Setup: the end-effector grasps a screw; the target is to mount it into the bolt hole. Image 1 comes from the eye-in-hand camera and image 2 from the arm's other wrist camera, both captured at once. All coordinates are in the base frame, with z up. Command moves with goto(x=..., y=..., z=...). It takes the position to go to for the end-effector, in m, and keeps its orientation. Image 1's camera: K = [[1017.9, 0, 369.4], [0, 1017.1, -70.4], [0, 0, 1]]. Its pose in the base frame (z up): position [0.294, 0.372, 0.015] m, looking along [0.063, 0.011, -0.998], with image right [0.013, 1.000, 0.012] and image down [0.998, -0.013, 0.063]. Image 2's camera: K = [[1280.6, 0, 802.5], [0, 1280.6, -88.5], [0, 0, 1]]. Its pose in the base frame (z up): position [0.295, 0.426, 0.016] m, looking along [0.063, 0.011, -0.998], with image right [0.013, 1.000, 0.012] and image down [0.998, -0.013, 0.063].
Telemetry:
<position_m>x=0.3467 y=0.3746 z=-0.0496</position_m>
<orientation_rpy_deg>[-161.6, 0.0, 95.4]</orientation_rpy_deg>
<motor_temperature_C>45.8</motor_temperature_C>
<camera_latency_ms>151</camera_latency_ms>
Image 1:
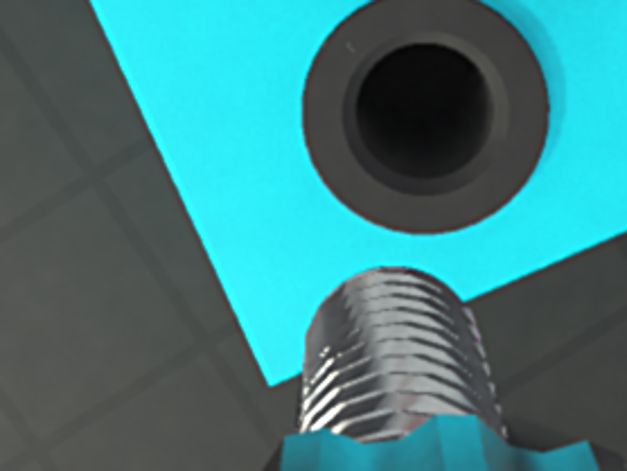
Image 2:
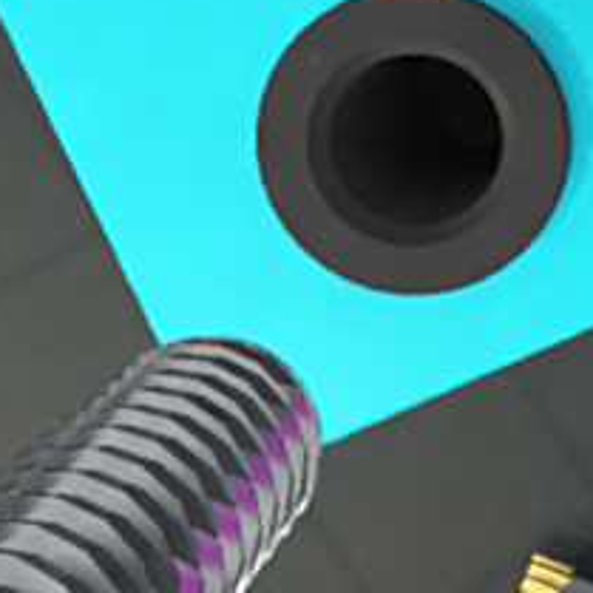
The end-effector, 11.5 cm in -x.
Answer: goto(x=0.2317, y=0.3746, z=-0.0496)
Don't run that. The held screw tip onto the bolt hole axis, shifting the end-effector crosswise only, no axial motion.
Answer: goto(x=0.3300, y=0.3811, z=-0.0496)
